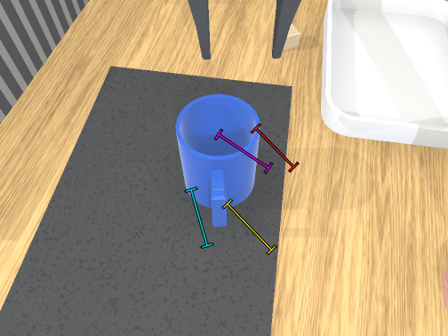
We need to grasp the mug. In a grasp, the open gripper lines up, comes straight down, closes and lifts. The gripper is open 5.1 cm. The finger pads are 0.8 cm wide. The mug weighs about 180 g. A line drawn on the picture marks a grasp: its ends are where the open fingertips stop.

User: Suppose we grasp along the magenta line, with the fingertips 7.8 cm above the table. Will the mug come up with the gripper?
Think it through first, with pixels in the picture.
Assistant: Open fingertips: [218, 134] and [268, 167]
Way in: clear.
The fingers overlap it by 0.3 cm from their tips.
Width at the pads: 0.4 cm
Once gripped, the pads press on it about 5° from head-on.
Weight: about 180 g
Center of mass: [219, 163], 2.8 cm horizontally from the middle of where it's gripped
The pads can hold that.
Answer: Yes.
